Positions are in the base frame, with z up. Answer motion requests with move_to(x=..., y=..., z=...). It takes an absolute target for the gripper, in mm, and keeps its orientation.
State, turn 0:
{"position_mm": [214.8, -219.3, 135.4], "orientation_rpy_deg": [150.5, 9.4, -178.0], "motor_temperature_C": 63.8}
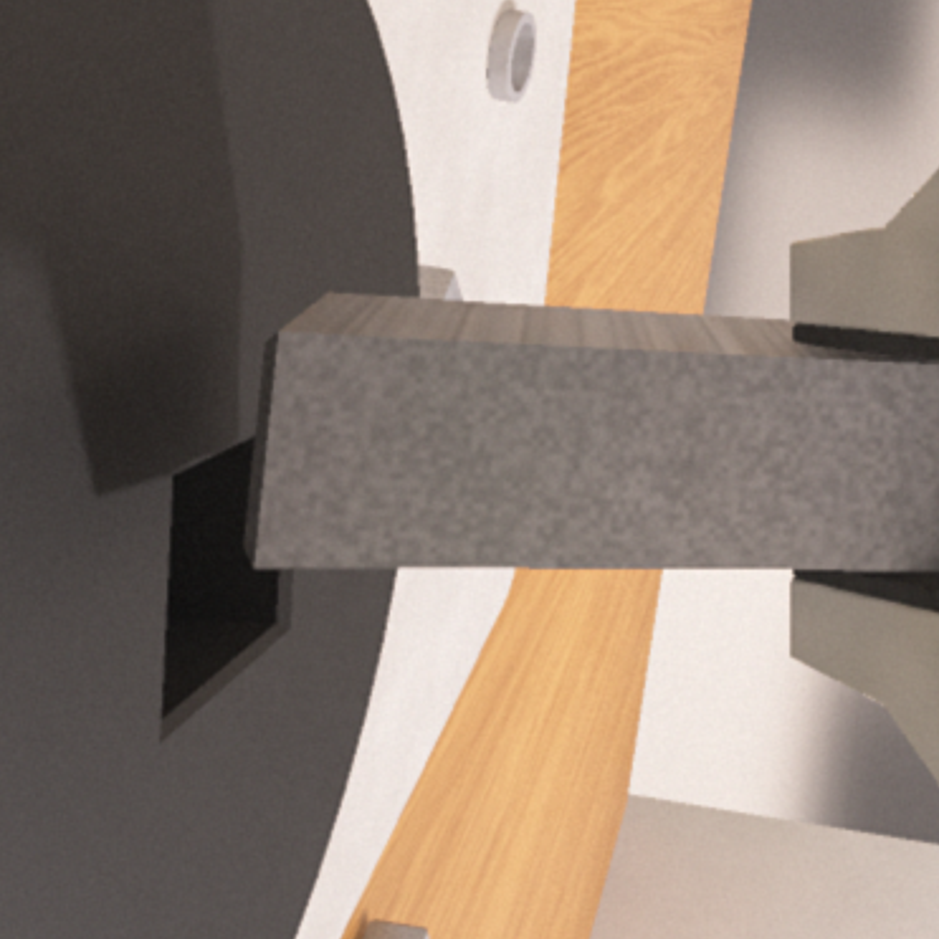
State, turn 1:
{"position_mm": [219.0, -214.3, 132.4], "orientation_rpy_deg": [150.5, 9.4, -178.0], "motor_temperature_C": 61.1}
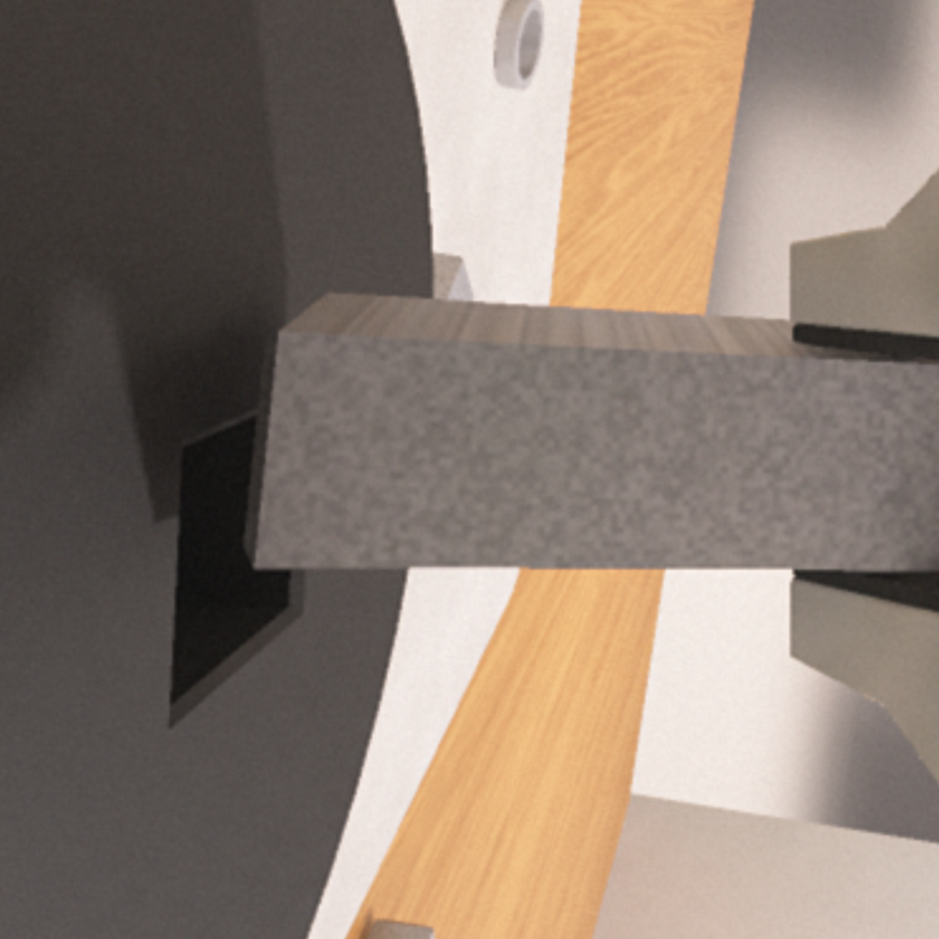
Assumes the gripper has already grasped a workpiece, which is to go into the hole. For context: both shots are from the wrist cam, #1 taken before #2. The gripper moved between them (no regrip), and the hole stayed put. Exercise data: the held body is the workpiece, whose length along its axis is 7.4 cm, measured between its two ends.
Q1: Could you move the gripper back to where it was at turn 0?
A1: move_to(x=214.8, y=-219.3, z=135.4)
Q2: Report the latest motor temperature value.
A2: 61.1 C
